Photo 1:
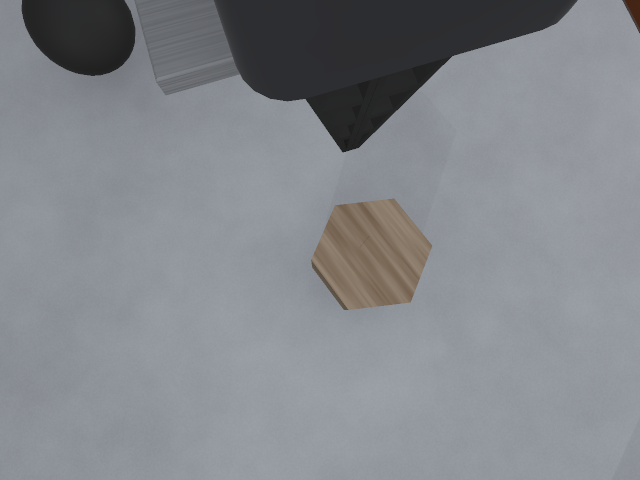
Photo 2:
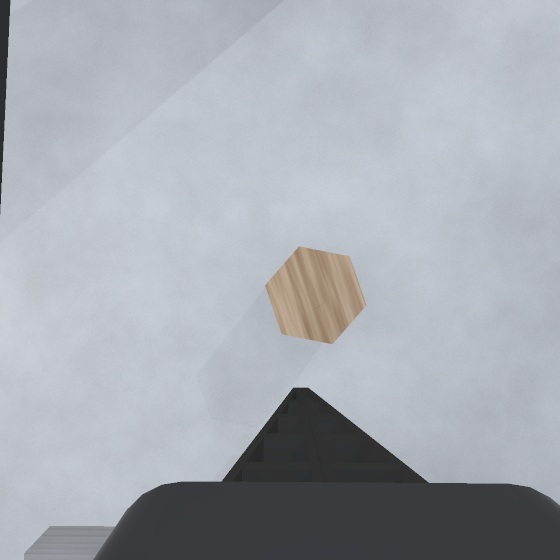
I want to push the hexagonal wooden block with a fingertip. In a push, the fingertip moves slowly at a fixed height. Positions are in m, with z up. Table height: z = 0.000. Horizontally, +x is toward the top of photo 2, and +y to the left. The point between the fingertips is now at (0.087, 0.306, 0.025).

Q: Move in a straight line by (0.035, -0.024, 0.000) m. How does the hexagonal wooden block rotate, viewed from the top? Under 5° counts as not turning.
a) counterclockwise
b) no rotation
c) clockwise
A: a

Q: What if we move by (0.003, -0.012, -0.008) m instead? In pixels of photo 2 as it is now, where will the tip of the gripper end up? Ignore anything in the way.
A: (321, 379)

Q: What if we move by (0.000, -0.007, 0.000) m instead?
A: (314, 392)
